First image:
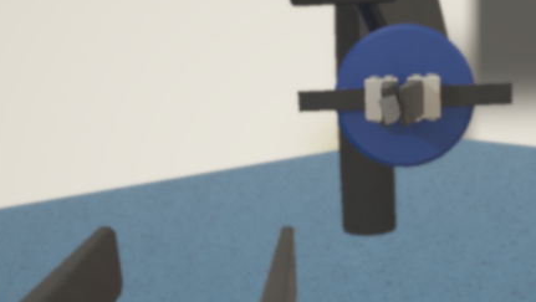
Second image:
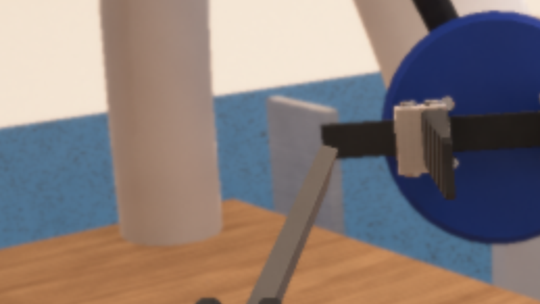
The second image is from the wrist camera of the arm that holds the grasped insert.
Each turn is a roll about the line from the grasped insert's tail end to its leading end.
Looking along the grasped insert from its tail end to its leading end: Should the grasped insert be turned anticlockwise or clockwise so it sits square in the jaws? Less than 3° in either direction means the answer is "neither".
Anticlockwise
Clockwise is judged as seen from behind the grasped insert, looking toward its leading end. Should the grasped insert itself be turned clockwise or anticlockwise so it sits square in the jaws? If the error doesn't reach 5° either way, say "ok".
Anticlockwise
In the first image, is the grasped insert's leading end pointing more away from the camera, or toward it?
Toward
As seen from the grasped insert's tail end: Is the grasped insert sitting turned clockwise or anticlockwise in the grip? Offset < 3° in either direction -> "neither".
Clockwise
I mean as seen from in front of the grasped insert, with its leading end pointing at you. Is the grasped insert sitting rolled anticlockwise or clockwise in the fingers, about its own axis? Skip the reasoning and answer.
Anticlockwise
